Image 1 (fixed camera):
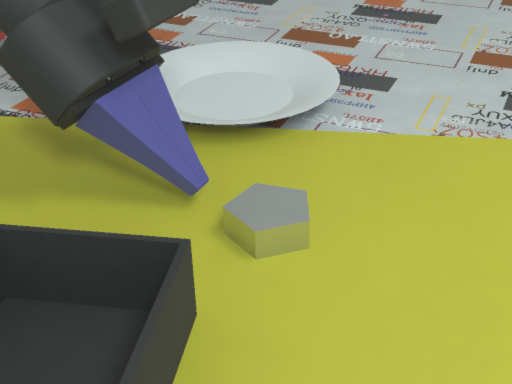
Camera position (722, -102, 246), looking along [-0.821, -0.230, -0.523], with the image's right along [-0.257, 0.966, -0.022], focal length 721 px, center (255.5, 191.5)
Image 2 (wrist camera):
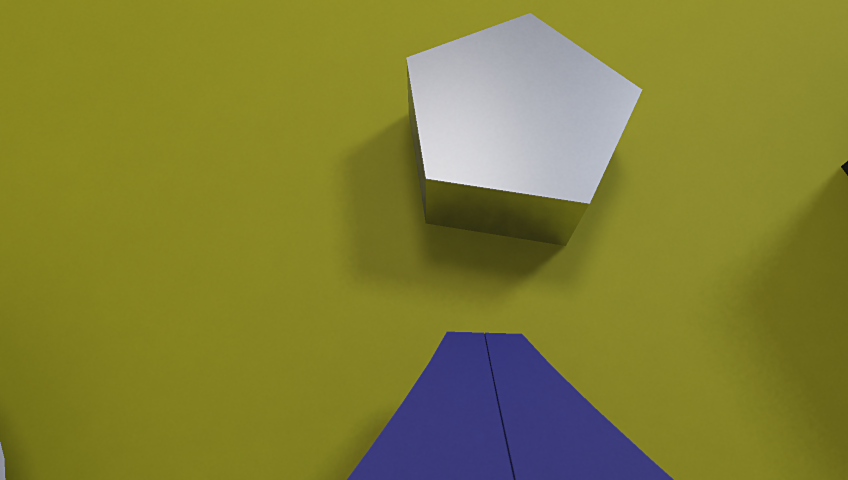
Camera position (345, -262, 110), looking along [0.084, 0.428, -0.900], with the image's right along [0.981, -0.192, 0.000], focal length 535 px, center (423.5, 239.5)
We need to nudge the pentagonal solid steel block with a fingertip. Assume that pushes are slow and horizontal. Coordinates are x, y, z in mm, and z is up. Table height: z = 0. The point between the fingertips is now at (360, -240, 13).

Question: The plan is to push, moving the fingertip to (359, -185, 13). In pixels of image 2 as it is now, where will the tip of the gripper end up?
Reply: (421, 119)

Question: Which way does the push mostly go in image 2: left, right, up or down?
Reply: up

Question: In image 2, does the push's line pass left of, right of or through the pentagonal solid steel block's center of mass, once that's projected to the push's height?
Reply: Left of it

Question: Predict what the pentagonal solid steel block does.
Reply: It slides, and turns clockwise by about 35° (seen from above).
